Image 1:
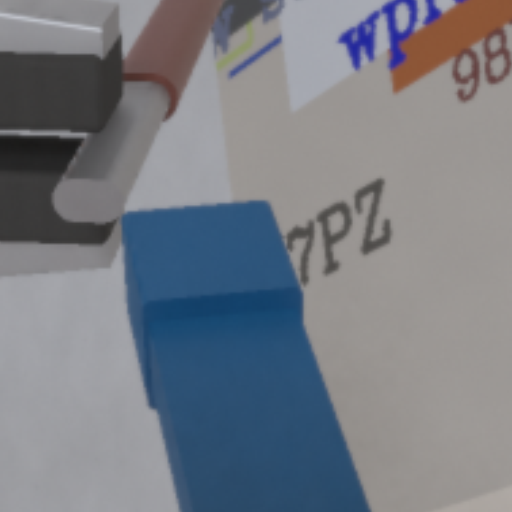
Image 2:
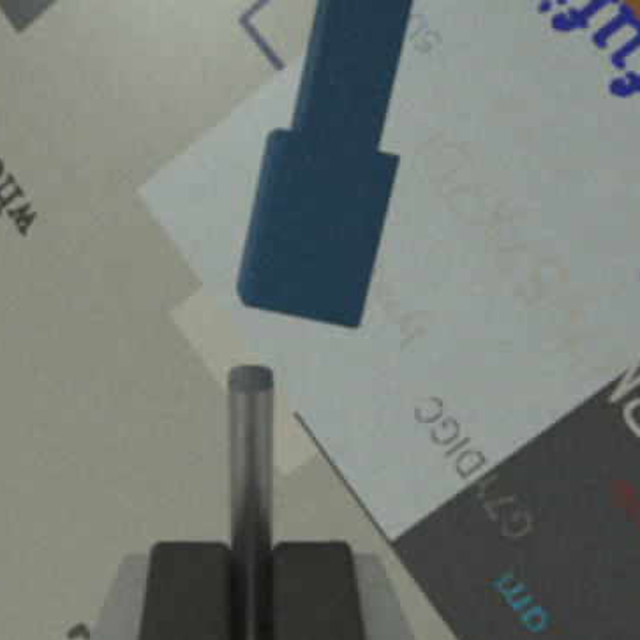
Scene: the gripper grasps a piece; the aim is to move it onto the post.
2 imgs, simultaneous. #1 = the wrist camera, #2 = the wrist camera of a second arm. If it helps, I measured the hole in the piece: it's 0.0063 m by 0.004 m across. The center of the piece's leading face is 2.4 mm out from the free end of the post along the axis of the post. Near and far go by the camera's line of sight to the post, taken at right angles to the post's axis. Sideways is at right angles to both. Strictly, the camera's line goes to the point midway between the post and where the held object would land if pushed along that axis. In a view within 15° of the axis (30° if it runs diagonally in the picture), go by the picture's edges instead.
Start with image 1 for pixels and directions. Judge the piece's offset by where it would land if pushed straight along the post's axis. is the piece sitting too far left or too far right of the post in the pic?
too far right

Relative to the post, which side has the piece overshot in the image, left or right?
Right

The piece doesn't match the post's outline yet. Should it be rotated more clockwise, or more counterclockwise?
It should be rotated more clockwise.

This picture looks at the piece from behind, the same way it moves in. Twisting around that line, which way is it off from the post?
Counterclockwise.

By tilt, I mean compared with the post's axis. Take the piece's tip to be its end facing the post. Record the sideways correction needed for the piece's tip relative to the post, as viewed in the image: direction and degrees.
Right, 17°

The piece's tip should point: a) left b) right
b

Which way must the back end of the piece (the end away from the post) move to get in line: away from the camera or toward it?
Toward it

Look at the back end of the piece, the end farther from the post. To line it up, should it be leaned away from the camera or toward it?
Toward it

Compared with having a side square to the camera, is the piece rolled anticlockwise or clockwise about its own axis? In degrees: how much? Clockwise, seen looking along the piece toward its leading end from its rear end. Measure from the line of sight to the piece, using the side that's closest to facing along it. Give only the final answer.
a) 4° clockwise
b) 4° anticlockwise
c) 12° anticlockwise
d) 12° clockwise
d
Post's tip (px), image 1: (88, 201)
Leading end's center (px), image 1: (197, 257)
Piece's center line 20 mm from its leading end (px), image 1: (238, 398)
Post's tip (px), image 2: (250, 378)
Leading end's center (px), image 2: (293, 310)
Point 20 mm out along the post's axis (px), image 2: (249, 110)
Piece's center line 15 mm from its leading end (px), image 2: (334, 125)
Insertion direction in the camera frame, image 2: [0.01, 0.87, 0.49]
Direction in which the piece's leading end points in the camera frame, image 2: [-0.21, 0.94, 0.26]
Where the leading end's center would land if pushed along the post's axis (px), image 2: (293, 337)
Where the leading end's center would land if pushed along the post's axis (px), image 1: (200, 248)

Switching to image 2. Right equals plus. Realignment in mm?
-3.5 mm

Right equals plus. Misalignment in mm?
3.5 mm
